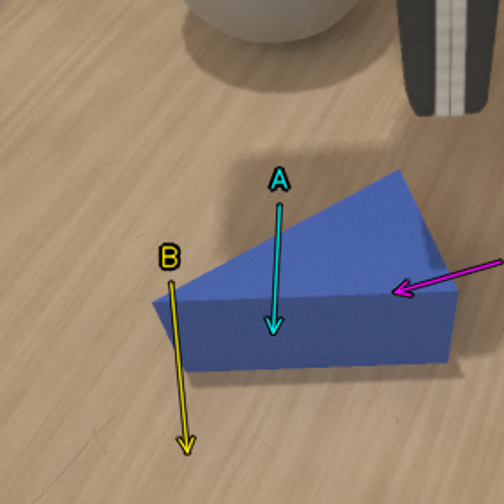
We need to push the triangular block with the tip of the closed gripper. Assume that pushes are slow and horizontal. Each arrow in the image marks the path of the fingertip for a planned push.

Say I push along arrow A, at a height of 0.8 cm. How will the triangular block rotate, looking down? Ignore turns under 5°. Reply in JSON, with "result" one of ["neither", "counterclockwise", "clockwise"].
{"result": "counterclockwise"}

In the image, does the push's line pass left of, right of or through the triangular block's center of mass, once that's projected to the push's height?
Left of it

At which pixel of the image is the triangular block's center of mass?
[342, 290]

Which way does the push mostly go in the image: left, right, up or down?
down

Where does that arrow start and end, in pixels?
From [279, 205] to [273, 332]
